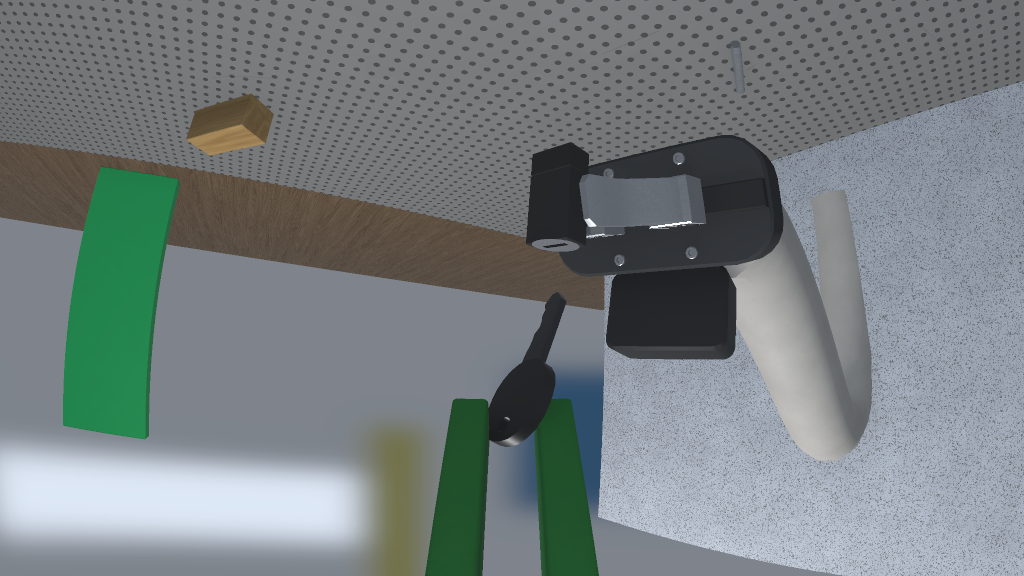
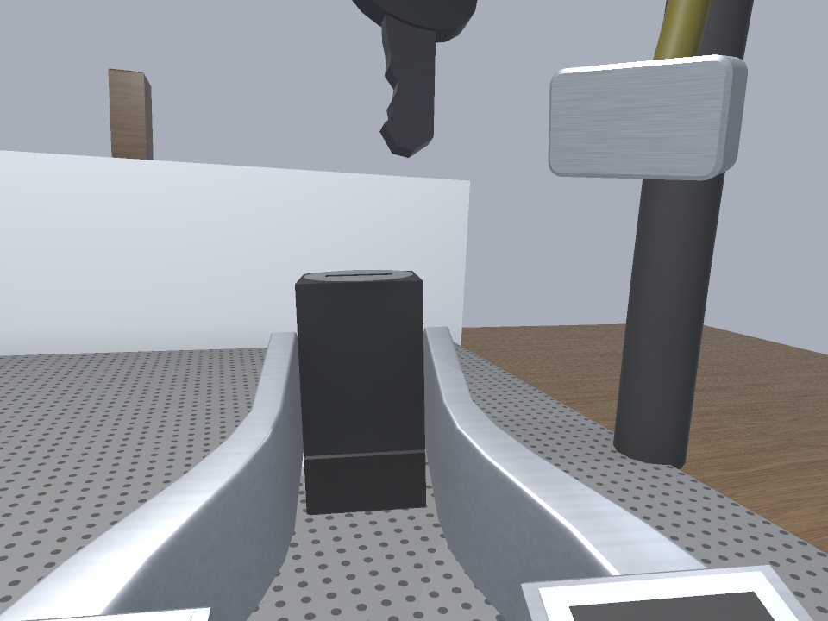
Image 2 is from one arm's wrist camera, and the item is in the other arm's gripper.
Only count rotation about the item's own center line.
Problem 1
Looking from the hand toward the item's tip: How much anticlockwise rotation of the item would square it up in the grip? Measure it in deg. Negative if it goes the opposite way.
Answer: 35
